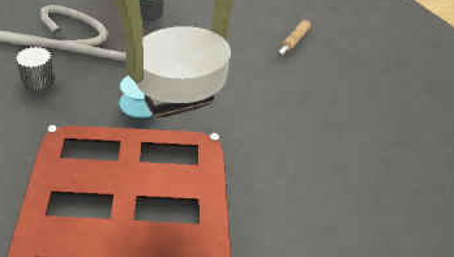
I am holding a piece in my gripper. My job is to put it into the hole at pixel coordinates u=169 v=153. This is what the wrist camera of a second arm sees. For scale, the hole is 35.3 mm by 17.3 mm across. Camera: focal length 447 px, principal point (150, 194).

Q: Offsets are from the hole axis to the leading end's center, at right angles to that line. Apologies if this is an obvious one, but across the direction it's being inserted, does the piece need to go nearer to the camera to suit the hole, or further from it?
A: further
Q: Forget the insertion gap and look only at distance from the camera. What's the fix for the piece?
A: Move it away from the camera.
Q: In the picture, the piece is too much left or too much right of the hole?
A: Too much right
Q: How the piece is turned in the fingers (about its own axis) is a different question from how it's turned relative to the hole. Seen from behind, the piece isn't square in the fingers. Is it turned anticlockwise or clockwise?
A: clockwise
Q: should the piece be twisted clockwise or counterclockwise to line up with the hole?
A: clockwise
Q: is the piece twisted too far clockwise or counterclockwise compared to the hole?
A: counterclockwise
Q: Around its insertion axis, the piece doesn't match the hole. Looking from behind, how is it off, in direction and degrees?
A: Counter-clockwise by 24°
